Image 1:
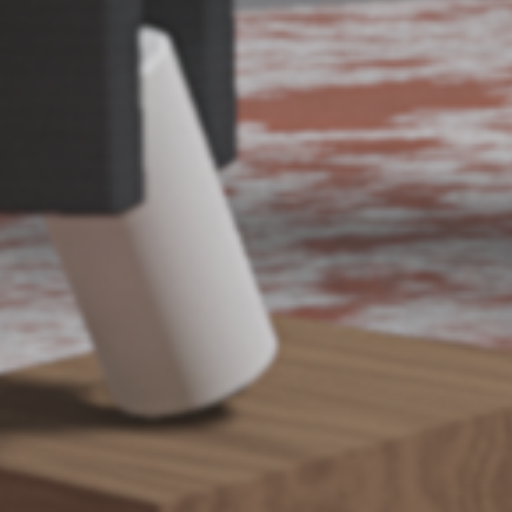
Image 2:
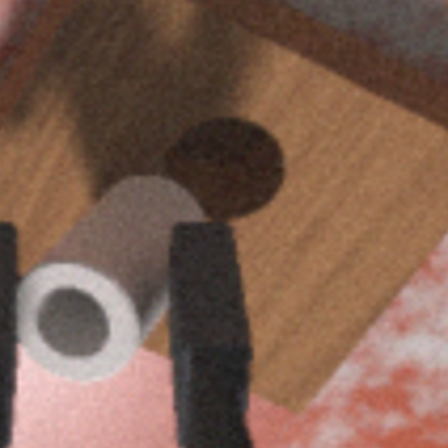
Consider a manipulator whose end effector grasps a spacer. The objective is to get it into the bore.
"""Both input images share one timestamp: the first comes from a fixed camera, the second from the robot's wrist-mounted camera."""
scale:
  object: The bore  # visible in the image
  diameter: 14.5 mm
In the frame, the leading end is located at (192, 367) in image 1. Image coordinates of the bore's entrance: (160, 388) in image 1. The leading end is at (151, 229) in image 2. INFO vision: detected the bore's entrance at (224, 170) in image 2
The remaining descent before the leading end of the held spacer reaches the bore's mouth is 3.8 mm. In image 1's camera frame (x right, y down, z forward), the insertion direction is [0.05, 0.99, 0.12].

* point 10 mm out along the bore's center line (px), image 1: (154, 272)
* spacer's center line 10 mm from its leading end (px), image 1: (153, 261)
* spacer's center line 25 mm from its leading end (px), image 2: (80, 313)
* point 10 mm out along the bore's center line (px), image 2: (232, 214)
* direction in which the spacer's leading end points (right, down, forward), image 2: [0.33, -0.35, 0.88]
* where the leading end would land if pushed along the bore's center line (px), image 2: (150, 213)
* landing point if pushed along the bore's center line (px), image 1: (194, 413)

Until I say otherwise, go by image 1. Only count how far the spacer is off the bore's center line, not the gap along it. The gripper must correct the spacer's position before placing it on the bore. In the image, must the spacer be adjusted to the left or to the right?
To the left

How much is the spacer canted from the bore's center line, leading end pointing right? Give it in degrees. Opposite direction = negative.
16.0

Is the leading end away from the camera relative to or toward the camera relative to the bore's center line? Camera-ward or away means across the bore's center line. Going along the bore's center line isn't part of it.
toward

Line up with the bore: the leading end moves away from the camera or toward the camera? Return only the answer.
away

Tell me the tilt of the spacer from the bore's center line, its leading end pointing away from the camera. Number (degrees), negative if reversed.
15.2

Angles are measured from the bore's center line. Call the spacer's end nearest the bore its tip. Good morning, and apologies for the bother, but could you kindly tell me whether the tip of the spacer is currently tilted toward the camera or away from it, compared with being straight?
Away
